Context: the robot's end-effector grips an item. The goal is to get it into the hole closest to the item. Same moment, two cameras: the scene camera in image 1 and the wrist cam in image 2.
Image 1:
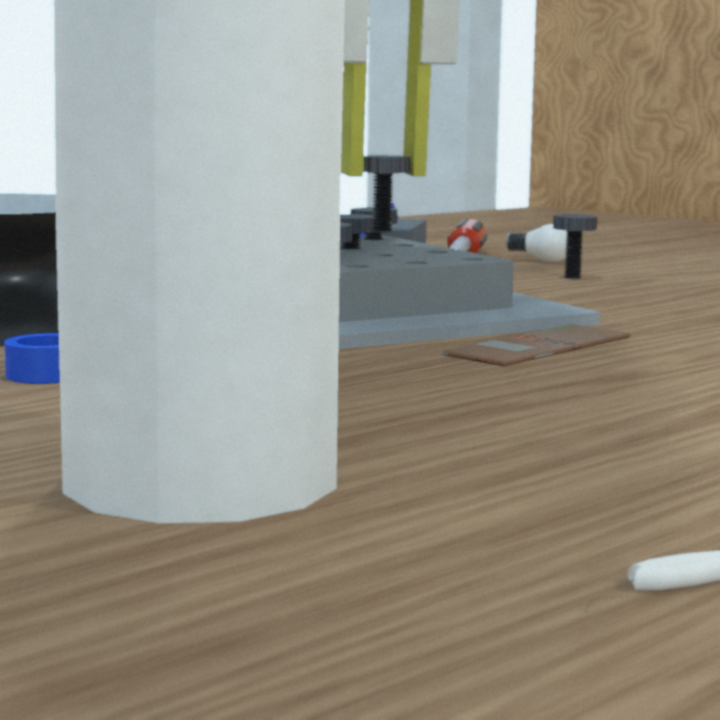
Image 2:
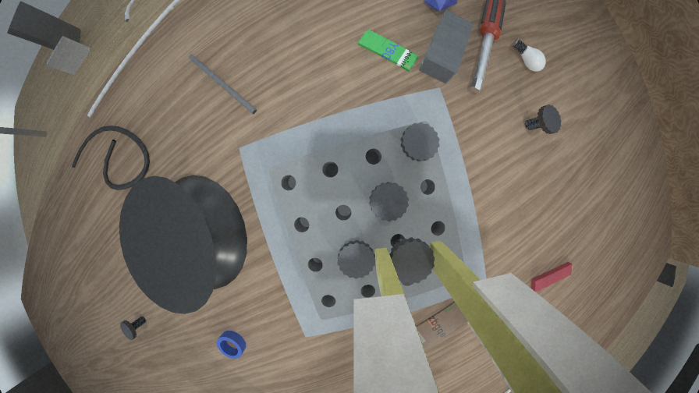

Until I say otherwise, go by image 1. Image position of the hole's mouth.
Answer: (382, 255)

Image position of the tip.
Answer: (382, 231)

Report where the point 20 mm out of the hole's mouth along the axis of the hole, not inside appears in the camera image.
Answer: (382, 211)

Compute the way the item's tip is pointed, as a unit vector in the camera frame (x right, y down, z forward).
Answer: [-0.01, 0.98, 0.19]

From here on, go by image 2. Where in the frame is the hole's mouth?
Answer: (398, 241)

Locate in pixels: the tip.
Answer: (400, 245)

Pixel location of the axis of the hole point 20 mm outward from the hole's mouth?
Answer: (403, 249)

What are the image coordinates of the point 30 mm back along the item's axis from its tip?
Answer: (411, 260)

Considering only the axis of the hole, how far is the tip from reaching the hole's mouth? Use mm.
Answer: 10.7 mm

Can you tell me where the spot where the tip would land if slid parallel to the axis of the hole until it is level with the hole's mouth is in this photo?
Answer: (397, 241)

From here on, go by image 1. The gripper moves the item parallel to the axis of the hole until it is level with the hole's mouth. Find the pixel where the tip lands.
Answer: (381, 255)
